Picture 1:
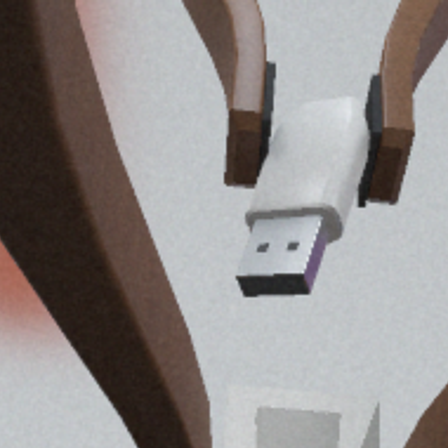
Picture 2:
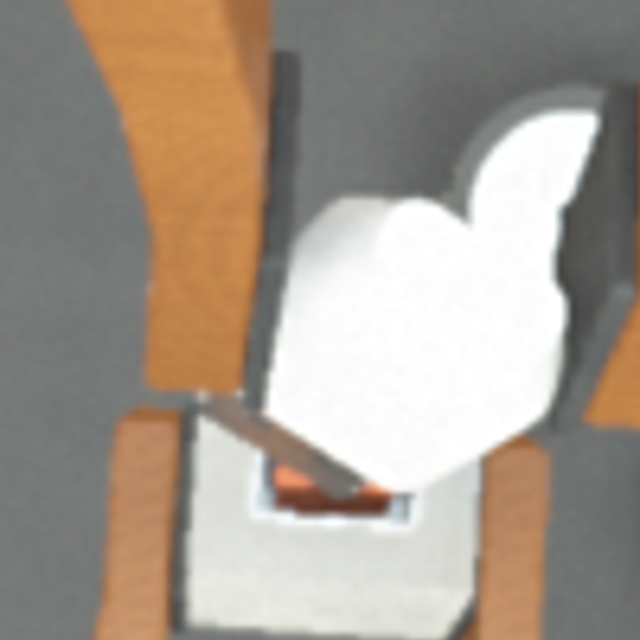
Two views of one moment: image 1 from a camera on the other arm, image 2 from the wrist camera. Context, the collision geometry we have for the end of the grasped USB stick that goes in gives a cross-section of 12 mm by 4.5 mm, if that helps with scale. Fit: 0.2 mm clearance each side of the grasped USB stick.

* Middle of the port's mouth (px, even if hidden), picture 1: (297, 420)
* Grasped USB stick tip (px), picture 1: (272, 286)
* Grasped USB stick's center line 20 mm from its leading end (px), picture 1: (305, 190)
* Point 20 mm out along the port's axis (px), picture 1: (300, 311)
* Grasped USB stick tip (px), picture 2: (283, 431)
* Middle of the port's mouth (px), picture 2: (336, 488)
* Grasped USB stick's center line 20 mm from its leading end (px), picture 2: (373, 360)
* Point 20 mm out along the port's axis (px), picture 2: (353, 423)
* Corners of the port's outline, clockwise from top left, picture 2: (259, 452), (416, 463), (412, 524), (255, 514)
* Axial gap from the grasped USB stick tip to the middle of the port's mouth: 23 mm
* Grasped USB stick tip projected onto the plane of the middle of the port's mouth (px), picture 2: (272, 505)
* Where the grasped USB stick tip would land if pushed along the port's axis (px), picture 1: (266, 411)
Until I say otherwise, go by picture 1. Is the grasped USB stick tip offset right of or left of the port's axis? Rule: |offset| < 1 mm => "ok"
Left
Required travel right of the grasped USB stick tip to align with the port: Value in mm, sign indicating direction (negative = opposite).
5
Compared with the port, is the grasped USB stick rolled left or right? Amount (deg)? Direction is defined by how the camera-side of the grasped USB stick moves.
25° left
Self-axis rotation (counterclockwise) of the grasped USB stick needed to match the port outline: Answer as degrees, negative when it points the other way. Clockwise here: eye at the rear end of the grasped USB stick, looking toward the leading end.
25
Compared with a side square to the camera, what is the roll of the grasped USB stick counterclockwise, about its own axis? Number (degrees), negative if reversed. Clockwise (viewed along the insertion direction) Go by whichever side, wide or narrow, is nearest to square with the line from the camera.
-32
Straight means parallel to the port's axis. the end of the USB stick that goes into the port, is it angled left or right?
left
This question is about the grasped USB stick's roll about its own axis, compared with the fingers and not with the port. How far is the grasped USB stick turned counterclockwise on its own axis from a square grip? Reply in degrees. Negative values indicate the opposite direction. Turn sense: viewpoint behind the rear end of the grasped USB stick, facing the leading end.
-24
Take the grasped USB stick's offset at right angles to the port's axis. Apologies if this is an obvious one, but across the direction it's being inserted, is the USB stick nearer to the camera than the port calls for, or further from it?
nearer
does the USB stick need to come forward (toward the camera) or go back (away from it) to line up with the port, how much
back, 2 mm
